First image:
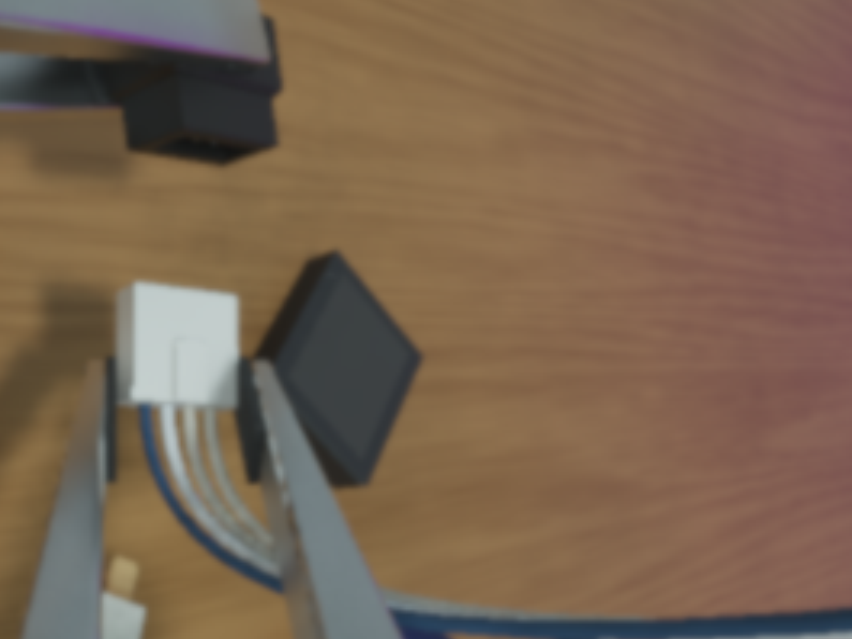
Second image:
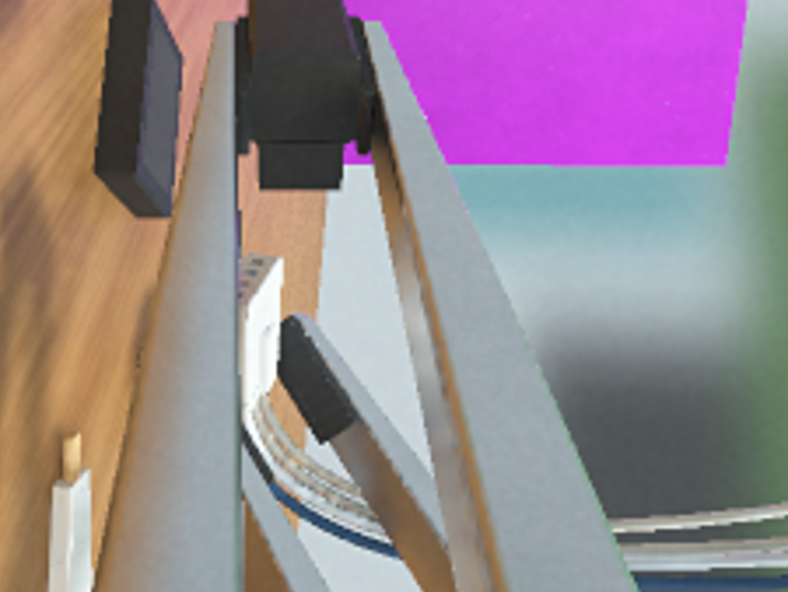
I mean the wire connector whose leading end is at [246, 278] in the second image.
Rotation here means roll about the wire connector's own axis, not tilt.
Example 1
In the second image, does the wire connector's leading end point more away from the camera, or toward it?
toward
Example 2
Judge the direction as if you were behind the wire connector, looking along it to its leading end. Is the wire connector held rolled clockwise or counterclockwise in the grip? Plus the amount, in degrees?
clockwise, 25.2°
